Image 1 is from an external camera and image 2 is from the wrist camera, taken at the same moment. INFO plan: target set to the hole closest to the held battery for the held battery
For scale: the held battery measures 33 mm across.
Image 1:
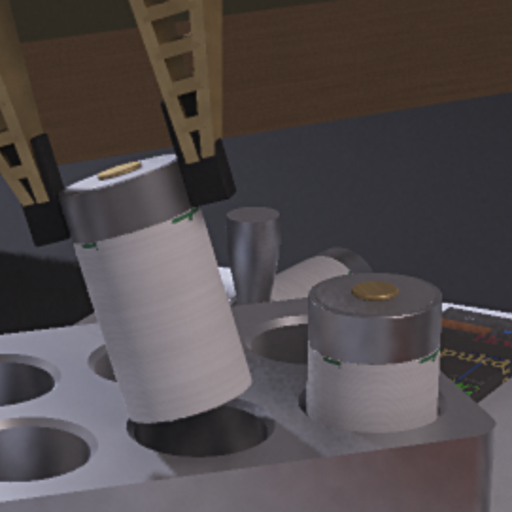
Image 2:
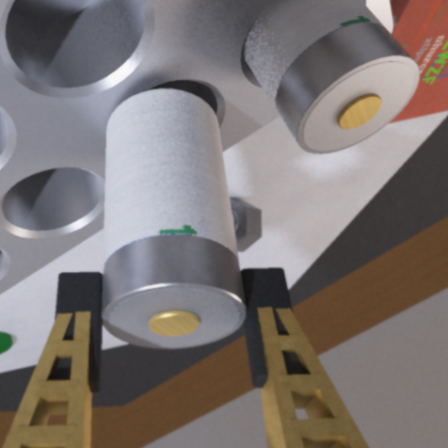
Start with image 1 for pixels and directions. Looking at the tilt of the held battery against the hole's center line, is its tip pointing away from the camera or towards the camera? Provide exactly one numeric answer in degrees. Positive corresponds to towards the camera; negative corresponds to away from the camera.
+9
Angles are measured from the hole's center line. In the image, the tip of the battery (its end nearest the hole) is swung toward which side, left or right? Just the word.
right
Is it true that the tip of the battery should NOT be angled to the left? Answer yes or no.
no
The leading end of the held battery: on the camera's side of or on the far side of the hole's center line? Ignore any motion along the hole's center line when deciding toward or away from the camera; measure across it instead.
Far side
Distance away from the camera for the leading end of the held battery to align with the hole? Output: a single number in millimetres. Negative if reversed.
-5
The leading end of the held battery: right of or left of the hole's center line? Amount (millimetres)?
2 mm left
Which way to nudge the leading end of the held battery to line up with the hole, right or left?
Right
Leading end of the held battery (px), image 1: (190, 399)
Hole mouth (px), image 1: (200, 424)
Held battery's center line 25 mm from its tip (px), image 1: (162, 308)
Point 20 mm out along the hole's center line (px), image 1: (198, 352)
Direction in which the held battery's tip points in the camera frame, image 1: [0.31, 0.93, 0.21]
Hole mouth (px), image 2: (168, 128)
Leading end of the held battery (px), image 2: (162, 132)
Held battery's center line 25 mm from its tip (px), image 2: (166, 198)
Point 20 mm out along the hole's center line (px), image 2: (191, 177)
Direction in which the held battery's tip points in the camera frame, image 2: [-0.02, -0.81, 0.58]
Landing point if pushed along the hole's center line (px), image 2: (157, 121)
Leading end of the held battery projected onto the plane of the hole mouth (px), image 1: (190, 416)
